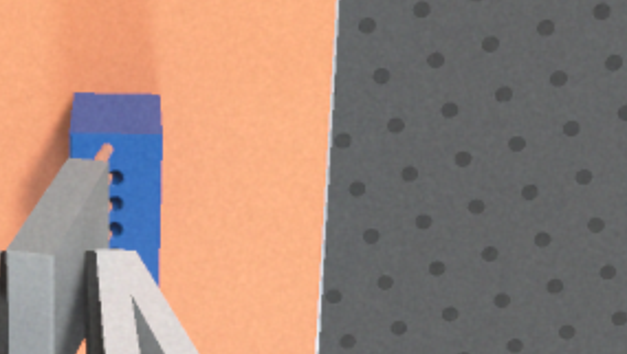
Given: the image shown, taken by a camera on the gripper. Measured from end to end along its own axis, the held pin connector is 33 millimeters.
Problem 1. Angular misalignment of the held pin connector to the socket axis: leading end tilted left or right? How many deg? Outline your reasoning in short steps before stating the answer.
Leading end at (106, 192)
30 mm back along its center line: (37, 314)
If it were straight, that would be at (101, 317)
The difference has a component of 65.2 px left
At about 10.64 px/mm, that's 65.2 / 10.64 = 6.1 mm
Its rear end leans asin(6.1 / 30) = 12° that way, so its leading end points right
Answer: Right, 12°

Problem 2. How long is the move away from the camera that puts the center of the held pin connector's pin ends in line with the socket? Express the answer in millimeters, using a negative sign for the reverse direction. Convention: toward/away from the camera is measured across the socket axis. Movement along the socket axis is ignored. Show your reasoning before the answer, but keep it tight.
Leading end at (106, 192), socket at (114, 217)
Gap along the axis ≈ 12.7 mm
Pushed straight in, it lands at (108, 152)
Its miss has a component of 64.8 px towards the camera
Scale that way ≈ 7.46 px/mm
Offset = 64.8 / 7.46 = 8.7 mm
Answer: 8.7

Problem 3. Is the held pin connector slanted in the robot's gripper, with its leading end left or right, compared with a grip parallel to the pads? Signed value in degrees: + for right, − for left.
15

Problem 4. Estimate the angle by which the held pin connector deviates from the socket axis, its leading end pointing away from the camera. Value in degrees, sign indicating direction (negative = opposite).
-1
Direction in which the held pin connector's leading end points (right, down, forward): [0.26, -0.26, 0.93]
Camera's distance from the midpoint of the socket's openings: 17.2 cm
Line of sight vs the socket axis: 24°
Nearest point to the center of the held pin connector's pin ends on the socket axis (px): (113, 261)
